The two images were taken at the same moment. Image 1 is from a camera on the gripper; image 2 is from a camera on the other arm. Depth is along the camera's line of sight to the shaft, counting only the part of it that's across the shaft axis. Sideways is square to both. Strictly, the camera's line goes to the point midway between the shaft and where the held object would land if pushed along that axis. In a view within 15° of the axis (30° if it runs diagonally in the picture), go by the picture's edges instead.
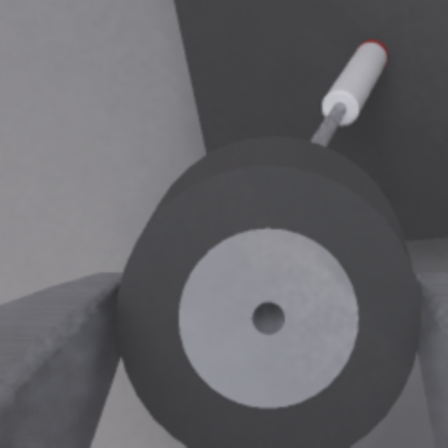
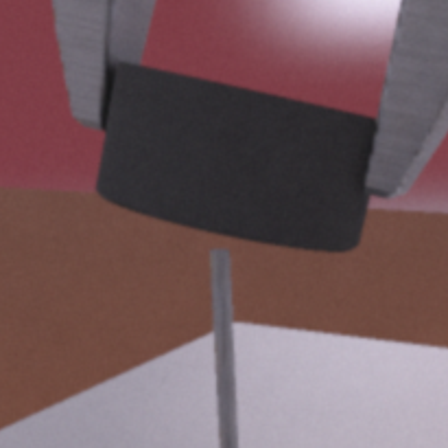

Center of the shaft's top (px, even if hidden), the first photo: (266, 229)
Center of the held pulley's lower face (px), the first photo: (274, 267)
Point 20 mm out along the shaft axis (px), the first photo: (227, 292)
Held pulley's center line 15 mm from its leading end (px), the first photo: (270, 305)
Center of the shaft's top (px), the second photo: (219, 250)
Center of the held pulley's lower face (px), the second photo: (227, 220)
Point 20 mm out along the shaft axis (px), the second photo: (213, 119)
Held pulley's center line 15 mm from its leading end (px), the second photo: (248, 120)
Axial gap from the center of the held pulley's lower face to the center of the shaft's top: 5.5 mm
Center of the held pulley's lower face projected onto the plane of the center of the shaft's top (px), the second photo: (228, 255)
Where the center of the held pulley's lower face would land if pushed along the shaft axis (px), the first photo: (283, 251)
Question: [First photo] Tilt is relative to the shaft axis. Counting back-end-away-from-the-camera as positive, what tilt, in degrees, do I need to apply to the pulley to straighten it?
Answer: 13 degrees
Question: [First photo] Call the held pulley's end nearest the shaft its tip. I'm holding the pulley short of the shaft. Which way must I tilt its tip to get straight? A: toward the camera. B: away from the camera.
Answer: A
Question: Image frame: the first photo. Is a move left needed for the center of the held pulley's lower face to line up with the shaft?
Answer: Yes
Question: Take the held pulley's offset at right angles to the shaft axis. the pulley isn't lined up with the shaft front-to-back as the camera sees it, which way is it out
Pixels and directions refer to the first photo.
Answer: back, away from the camera
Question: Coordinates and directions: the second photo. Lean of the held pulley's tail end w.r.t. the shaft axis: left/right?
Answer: Right
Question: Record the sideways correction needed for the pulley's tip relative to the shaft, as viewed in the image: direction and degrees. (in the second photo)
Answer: Right, 15°
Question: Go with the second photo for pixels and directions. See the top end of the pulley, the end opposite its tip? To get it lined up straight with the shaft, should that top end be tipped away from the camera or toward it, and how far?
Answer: Toward the camera, 3 degrees.
